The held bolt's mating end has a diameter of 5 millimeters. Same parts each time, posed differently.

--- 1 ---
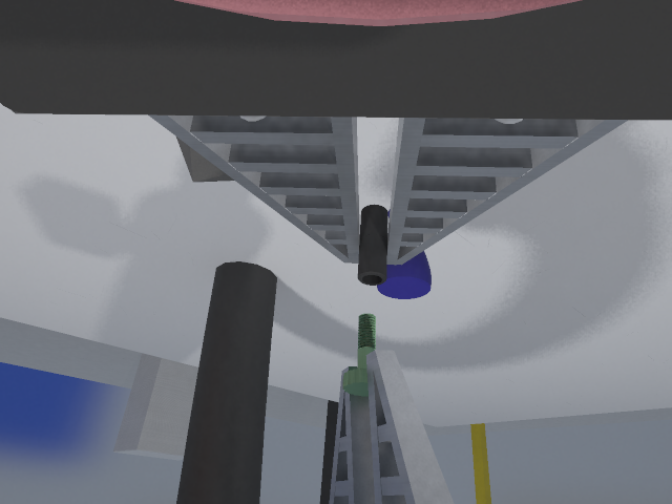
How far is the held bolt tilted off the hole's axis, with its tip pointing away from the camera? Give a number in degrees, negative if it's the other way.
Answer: +4
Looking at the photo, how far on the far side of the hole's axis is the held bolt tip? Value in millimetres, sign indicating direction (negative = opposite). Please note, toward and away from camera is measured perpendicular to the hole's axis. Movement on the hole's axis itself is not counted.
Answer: +0.7
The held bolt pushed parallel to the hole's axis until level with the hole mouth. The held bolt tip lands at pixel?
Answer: [368, 280]
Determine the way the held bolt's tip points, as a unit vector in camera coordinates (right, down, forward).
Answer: [0.05, -0.83, 0.56]

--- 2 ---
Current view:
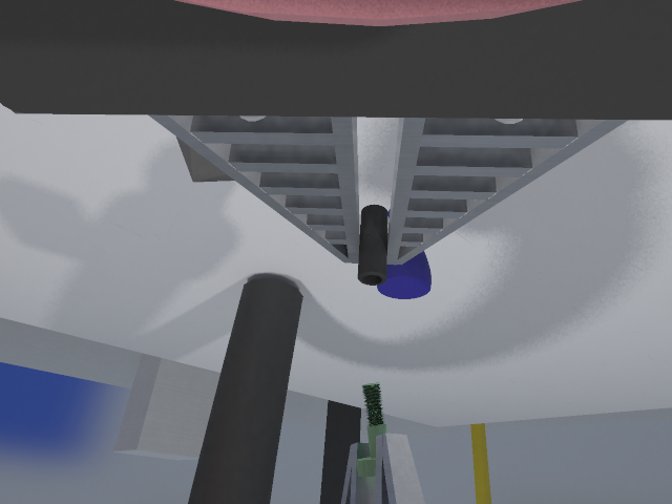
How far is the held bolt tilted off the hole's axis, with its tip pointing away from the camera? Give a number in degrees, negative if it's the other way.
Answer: -9
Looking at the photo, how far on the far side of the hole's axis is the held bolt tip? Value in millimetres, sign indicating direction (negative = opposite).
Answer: -1.6
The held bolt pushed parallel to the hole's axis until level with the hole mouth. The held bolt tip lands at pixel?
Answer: [374, 277]
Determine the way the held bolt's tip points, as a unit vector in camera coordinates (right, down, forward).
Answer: [-0.11, -0.92, 0.37]

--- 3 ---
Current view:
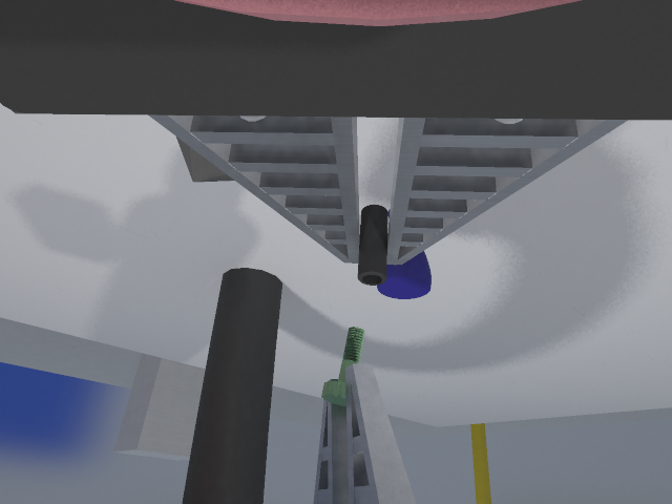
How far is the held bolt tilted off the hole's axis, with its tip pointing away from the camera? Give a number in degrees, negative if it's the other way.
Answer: +1
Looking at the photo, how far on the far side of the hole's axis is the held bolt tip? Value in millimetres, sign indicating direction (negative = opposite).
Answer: +6.0
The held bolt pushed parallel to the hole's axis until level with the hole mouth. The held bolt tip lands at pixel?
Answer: [358, 288]
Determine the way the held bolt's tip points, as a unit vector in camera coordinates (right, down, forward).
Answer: [0.20, -0.84, 0.50]

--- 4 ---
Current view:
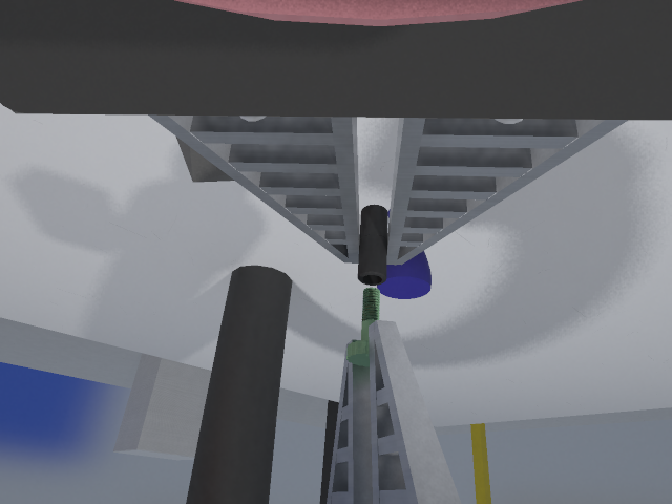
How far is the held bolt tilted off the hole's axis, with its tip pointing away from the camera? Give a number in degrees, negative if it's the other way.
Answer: 0
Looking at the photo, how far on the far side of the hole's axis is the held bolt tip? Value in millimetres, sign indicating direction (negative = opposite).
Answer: 0.0
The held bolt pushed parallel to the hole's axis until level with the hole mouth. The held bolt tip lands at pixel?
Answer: [372, 279]
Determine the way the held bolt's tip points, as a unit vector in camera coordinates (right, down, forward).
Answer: [0.07, -0.86, 0.50]

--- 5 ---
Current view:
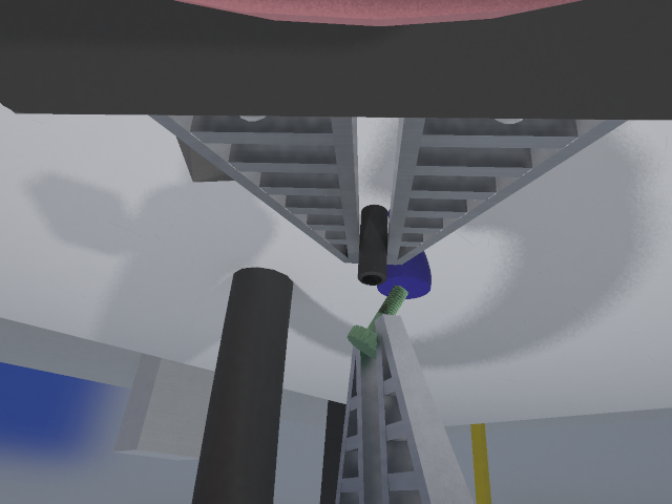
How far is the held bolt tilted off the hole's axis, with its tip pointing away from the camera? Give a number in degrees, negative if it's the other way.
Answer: -1
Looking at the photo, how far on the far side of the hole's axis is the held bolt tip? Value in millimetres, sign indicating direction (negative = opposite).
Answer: +3.1
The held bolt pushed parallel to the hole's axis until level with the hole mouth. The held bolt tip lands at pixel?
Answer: [400, 285]
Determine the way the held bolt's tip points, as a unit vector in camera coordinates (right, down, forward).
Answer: [0.54, -0.75, 0.37]

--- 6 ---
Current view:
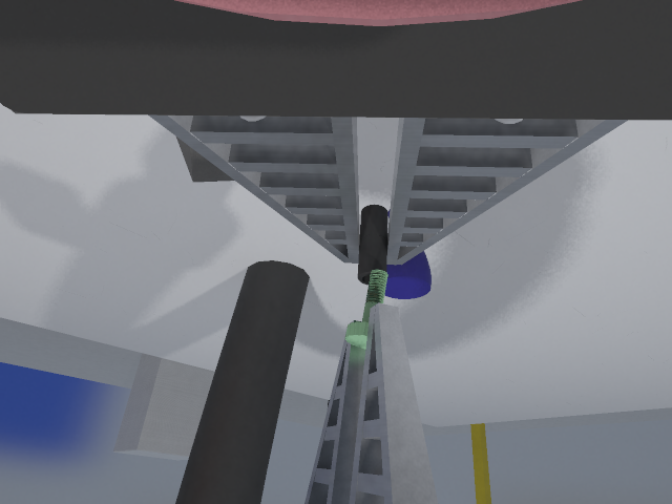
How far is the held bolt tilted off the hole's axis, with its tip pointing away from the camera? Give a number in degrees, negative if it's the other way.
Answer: -2
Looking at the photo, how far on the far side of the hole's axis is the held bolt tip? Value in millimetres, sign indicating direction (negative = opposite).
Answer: -5.0
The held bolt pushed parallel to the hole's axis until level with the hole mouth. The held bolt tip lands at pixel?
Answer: [379, 271]
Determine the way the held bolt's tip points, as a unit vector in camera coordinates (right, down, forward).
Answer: [0.20, -0.87, 0.46]

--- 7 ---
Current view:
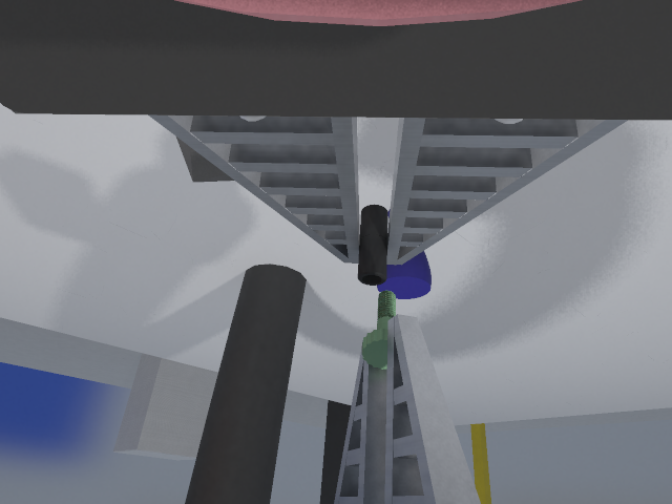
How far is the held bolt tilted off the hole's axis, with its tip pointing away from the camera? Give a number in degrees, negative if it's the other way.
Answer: +20
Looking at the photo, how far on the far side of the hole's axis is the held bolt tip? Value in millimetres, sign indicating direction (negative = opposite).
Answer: -1.0
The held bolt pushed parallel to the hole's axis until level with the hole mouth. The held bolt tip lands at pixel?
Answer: [387, 278]
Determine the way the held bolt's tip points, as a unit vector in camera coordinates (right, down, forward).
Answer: [0.10, -0.64, 0.76]

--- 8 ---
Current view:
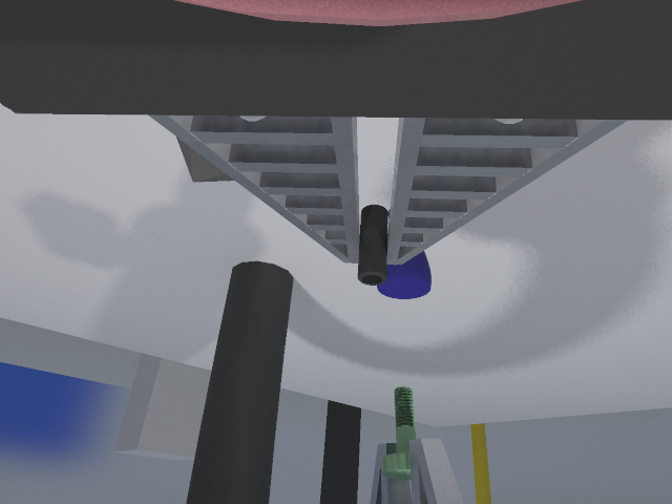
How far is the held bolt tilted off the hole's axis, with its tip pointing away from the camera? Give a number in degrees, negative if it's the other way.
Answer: +7
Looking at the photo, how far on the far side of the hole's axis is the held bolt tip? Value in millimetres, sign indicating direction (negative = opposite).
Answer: +3.5
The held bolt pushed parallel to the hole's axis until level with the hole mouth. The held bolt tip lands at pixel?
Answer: [402, 285]
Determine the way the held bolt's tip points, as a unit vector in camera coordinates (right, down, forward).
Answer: [0.04, -0.79, 0.62]
